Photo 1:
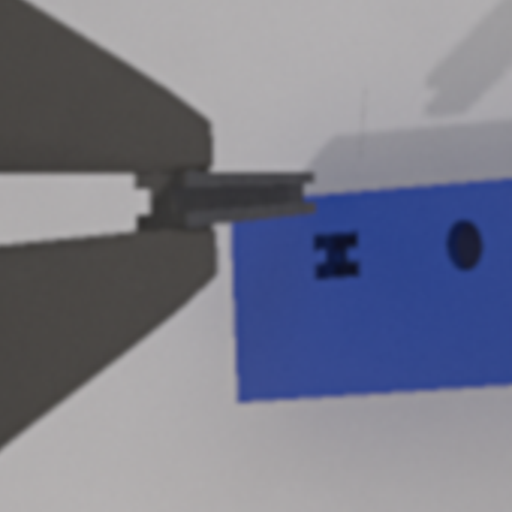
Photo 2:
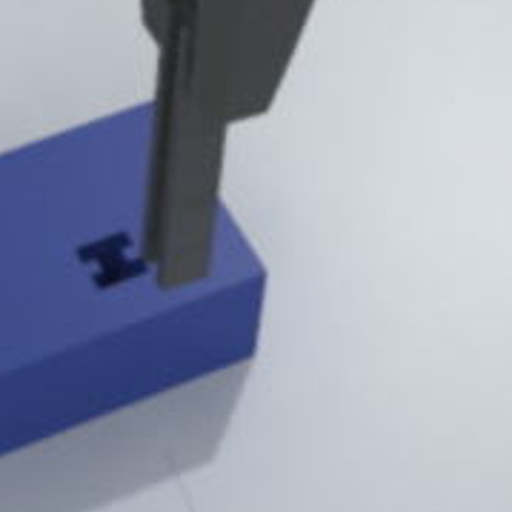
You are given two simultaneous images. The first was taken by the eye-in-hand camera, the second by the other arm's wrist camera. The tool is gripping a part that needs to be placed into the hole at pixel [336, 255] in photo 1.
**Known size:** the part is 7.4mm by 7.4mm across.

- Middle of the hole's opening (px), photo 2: (111, 260)
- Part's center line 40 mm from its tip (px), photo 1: (192, 199)
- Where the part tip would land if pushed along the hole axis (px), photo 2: (170, 305)
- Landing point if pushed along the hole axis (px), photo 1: (311, 197)
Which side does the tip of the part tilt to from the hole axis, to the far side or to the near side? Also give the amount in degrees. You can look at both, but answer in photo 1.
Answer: Near side, 3°
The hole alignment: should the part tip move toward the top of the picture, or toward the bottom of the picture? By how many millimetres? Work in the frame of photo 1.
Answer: Down, 9.8 mm
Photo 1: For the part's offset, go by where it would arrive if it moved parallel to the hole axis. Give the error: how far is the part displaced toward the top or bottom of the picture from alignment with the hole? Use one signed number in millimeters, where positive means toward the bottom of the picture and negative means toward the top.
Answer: -9.8 mm
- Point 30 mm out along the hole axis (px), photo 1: (286, 252)
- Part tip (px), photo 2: (174, 266)
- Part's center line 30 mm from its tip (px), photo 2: (190, 115)
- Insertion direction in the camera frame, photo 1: [0.12, 0.13, 0.98]
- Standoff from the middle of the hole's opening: 9.6 mm
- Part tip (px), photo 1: (295, 193)
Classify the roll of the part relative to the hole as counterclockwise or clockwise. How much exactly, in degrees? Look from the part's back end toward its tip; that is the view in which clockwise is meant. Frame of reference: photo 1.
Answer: Clockwise, 2°
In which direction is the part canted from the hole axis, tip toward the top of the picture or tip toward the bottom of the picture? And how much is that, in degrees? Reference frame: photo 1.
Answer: Up, 6°
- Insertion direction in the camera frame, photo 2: [-0.04, 0.61, 0.79]
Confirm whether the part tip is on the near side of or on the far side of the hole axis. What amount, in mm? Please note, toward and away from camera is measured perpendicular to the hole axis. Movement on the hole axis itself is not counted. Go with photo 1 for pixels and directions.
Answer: Far side, 6.6 mm
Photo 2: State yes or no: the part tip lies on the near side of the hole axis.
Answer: Yes
